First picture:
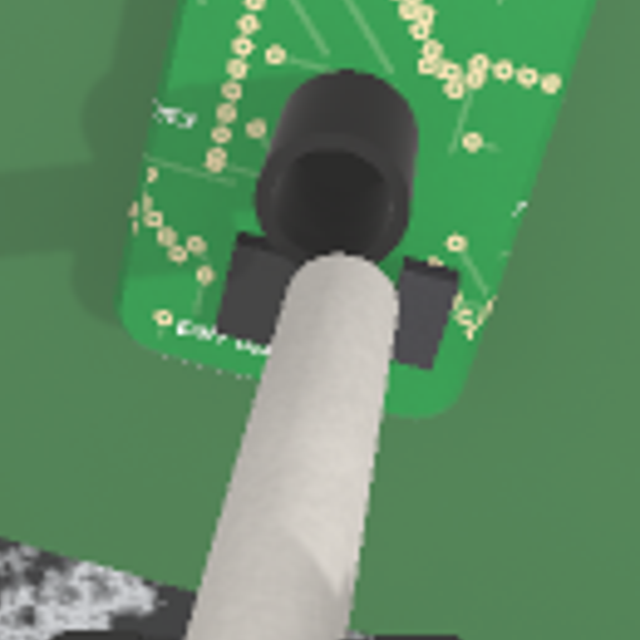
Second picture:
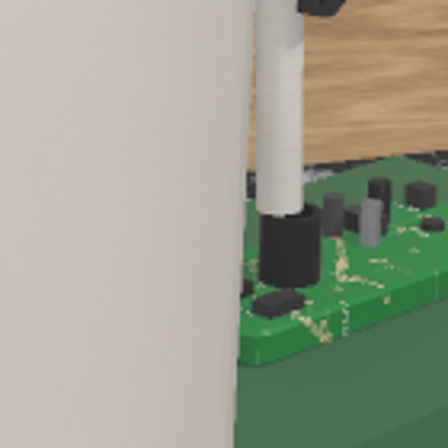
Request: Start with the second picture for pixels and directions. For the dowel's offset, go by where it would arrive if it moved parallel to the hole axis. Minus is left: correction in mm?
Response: 2 mm
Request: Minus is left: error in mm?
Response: -2 mm
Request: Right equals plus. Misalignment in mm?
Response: -2 mm
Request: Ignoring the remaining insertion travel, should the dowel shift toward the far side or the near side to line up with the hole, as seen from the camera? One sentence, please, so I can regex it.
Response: It should shift toward the far side.
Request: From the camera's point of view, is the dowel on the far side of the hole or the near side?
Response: The near side
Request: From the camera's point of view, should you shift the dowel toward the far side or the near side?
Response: The far side
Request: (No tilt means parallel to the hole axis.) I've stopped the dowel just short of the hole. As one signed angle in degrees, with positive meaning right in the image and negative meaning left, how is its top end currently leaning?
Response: -2°
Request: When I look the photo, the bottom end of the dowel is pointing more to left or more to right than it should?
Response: right
